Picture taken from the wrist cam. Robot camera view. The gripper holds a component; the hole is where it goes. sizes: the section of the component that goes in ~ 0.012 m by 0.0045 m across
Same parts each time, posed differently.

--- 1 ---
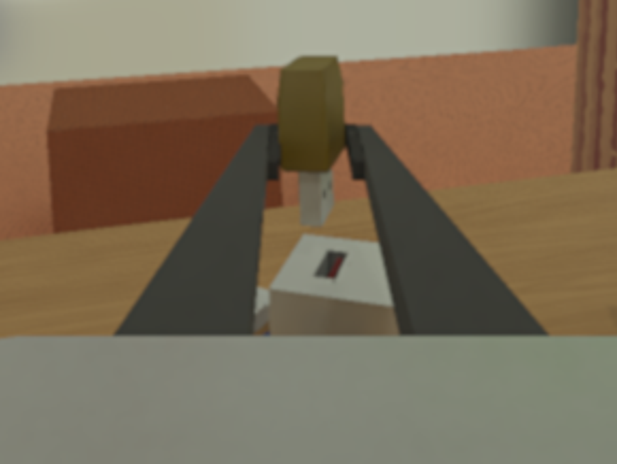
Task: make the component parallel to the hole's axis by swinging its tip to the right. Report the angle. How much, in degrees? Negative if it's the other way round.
-2

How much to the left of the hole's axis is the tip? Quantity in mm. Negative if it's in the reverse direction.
+3

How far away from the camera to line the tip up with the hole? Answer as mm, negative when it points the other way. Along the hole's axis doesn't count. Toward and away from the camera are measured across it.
-1

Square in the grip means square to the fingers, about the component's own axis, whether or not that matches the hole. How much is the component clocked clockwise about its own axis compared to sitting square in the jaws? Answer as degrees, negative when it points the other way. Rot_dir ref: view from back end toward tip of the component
+15

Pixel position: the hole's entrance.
(331, 264)

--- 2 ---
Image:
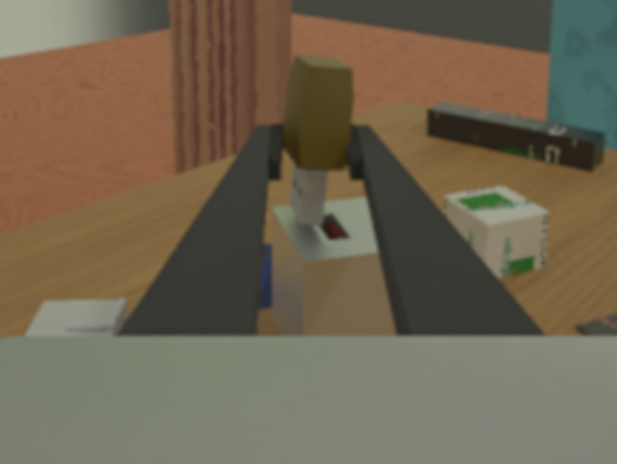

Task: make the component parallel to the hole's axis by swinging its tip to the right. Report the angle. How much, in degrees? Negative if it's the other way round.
+6

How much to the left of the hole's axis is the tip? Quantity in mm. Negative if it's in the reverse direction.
+5

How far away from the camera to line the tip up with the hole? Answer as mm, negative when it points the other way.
-2

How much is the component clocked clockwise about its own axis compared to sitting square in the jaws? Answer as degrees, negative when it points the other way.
-12

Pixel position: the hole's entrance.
(330, 226)

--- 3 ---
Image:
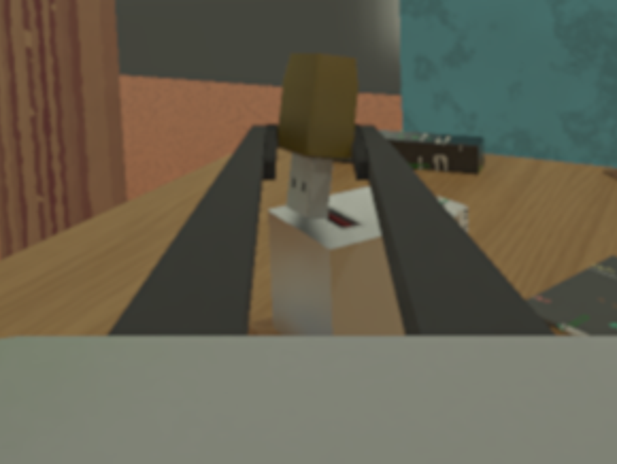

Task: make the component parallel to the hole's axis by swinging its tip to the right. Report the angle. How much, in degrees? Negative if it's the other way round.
+8

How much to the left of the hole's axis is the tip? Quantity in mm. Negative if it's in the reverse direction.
+6

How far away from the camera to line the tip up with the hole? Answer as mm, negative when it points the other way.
+2

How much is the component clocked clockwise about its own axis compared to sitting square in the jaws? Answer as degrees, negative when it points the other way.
-21

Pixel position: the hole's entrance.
(336, 217)

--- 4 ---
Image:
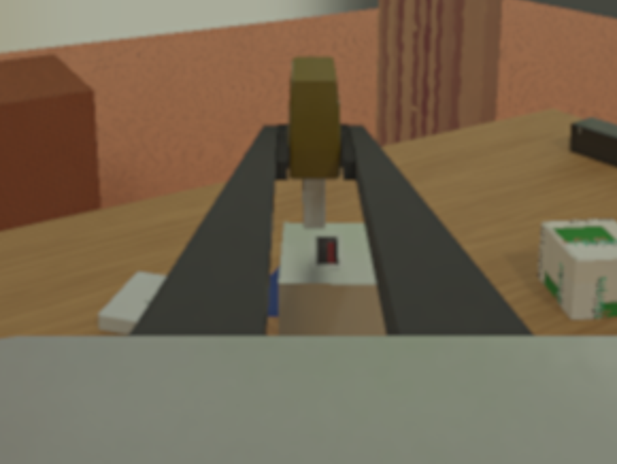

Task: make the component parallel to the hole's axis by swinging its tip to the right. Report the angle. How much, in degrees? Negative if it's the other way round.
0

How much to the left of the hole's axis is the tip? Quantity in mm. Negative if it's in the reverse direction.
+3

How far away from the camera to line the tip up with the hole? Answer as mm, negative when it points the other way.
-2

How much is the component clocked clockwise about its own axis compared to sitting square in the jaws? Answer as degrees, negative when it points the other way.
0

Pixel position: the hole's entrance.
(326, 250)

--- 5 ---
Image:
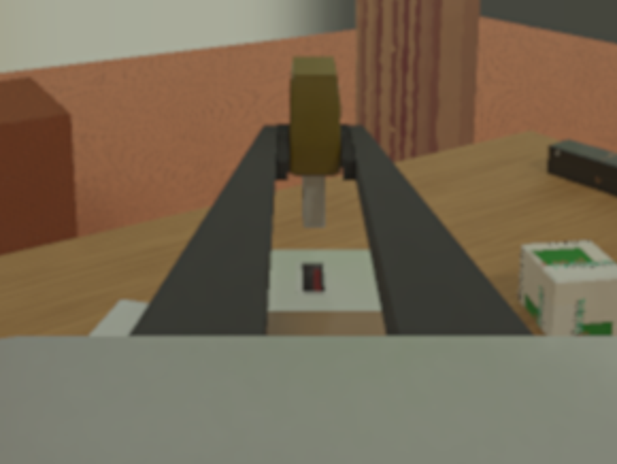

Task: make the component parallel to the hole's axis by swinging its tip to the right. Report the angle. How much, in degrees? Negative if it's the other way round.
0

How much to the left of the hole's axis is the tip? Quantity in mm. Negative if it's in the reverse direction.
0

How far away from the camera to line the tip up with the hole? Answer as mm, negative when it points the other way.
0

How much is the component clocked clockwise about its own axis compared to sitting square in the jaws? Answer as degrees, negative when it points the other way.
0

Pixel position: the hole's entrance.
(313, 277)

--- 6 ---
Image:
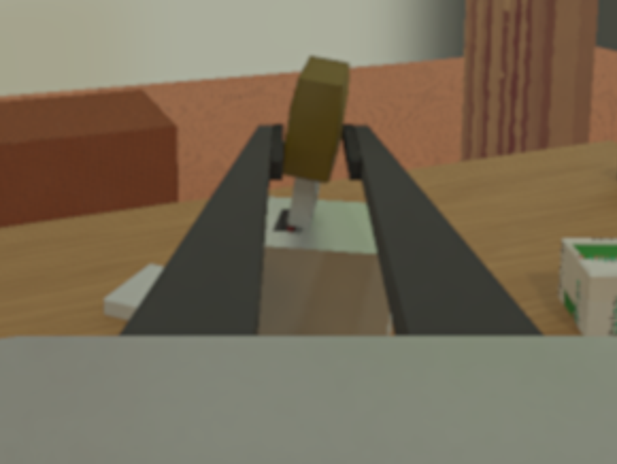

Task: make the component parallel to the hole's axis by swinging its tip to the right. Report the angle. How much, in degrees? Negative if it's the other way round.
+7

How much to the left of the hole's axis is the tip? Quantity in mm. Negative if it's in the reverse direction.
-3

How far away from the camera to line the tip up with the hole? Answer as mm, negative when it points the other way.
-1

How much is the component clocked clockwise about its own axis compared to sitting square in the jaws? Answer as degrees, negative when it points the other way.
+10

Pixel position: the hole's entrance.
(288, 220)

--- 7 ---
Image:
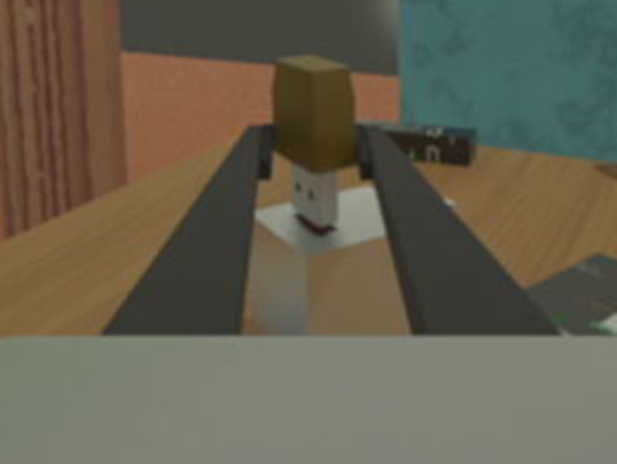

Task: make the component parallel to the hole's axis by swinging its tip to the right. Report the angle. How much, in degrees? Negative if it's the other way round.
0

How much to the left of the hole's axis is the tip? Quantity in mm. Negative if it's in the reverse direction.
0

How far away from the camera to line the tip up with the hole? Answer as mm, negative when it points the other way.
0

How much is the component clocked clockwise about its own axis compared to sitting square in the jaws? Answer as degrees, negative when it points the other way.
-29

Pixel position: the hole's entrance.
(314, 222)
